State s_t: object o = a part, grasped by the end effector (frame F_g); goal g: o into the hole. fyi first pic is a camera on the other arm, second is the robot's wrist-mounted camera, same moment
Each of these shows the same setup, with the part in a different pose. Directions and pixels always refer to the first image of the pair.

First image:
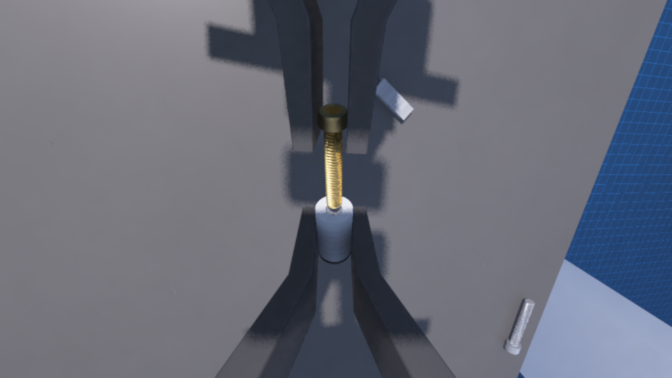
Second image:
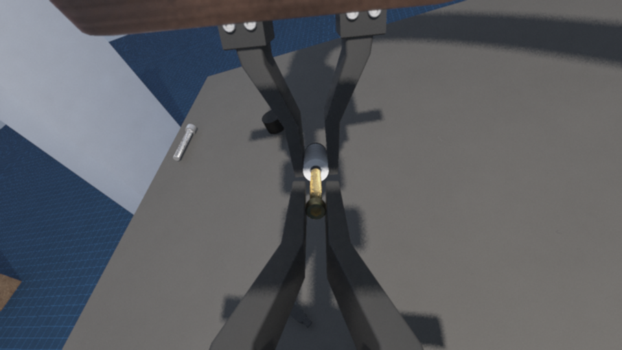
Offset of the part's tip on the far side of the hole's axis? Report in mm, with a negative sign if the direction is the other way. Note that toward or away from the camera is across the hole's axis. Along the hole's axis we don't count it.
0
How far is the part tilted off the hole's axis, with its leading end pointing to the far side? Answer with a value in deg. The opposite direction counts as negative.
0.0

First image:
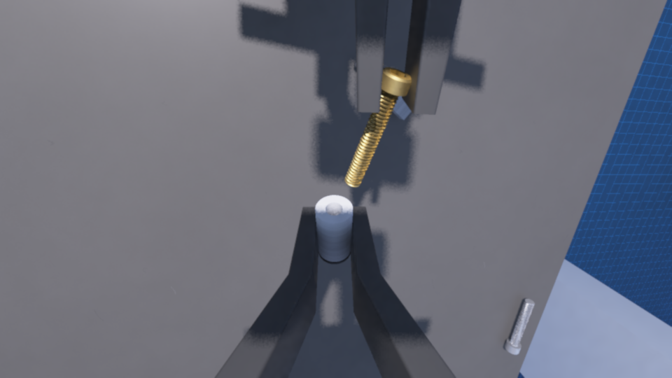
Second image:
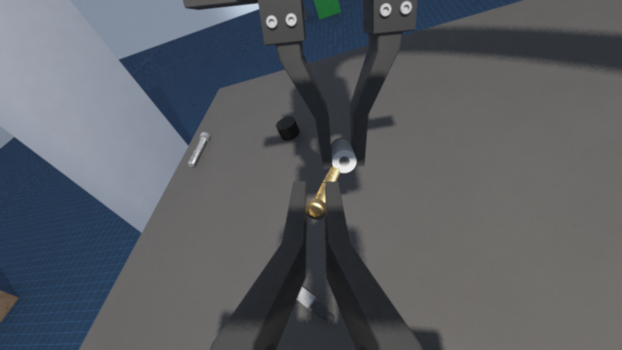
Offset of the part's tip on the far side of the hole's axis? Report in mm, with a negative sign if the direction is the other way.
0
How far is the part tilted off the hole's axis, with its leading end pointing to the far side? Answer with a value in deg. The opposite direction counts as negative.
-6.4

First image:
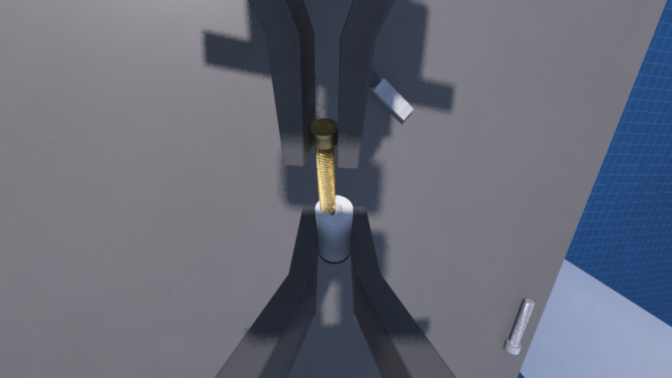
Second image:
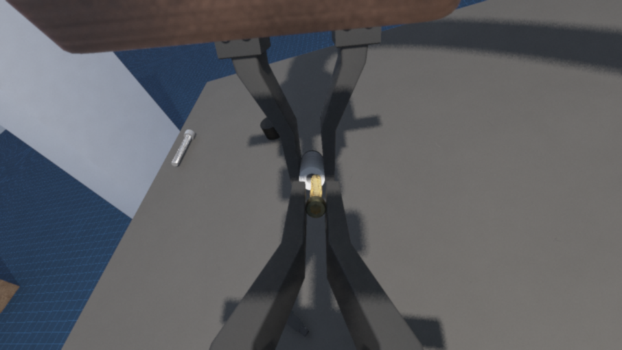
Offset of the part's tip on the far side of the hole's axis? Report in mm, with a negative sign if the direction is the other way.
0
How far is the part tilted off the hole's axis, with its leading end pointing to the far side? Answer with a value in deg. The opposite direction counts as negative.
6.0

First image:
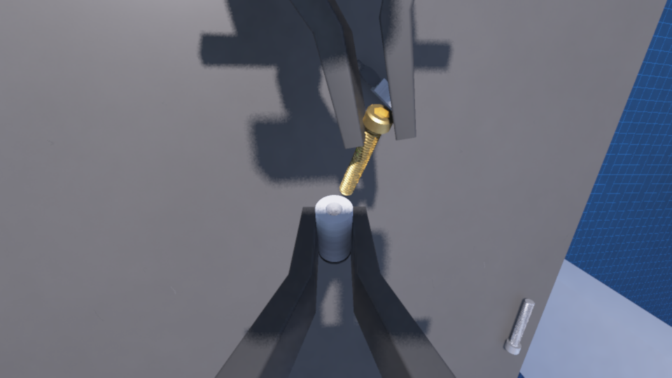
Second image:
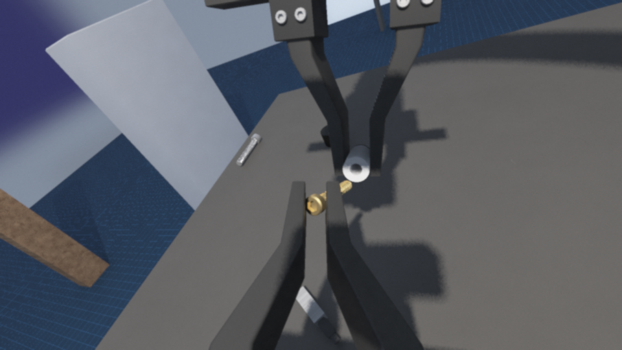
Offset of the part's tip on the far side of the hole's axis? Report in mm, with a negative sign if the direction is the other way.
8
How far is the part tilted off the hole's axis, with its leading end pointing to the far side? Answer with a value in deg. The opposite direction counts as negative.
6.9
